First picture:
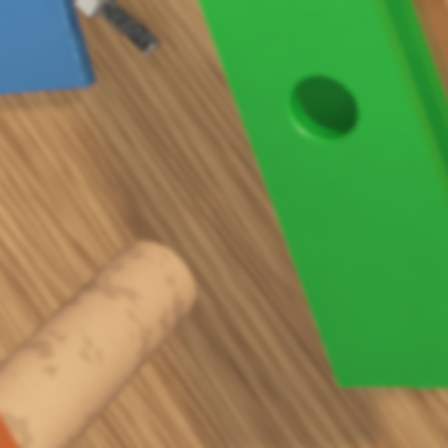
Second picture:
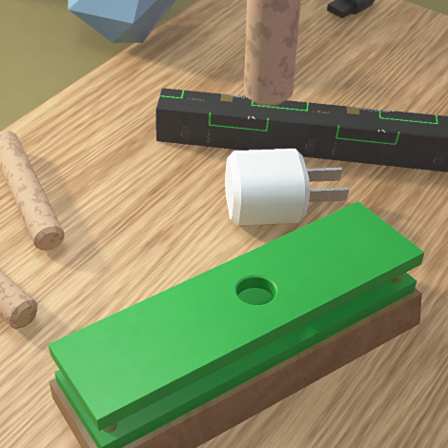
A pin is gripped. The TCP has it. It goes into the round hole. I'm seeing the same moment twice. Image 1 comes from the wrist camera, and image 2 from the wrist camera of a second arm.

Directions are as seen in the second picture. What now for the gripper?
It's lined up and straight, so guide it straight in.
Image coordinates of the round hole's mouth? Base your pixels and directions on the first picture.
(322, 109)
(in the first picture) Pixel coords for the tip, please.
(159, 276)
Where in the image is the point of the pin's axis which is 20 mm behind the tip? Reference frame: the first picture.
(96, 341)
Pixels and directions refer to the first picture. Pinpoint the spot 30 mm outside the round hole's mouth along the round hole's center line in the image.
(267, 164)
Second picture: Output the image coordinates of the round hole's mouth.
(256, 289)
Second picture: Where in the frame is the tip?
(268, 96)
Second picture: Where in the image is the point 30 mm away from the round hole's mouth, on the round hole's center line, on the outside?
(260, 222)
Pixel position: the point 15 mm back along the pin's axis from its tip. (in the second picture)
(271, 45)
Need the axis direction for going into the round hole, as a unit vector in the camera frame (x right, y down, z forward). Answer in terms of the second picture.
[0.04, 0.72, 0.69]
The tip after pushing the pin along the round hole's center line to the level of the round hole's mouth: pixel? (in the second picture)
(256, 289)
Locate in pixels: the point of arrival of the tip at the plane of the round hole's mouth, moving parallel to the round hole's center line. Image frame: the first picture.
(322, 109)
